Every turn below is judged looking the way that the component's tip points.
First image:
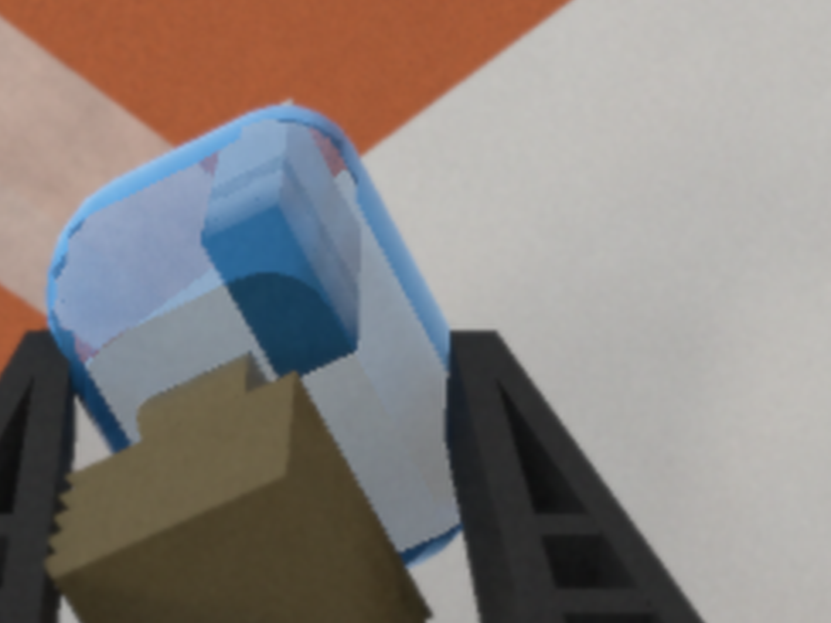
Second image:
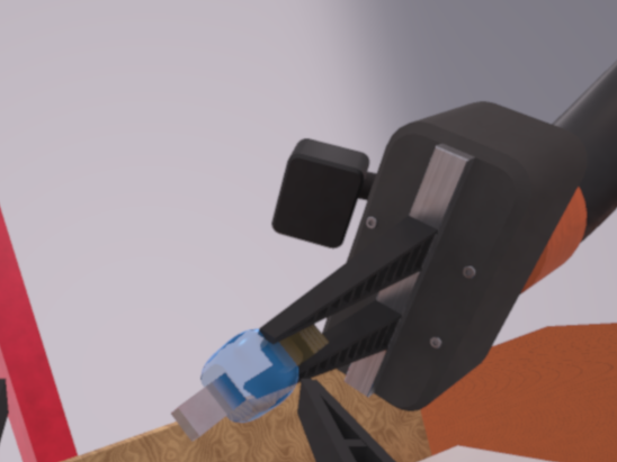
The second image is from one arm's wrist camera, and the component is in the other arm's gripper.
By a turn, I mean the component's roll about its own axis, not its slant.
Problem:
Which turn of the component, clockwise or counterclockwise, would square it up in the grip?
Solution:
Clockwise
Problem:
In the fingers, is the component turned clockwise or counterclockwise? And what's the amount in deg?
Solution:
29 deg counterclockwise
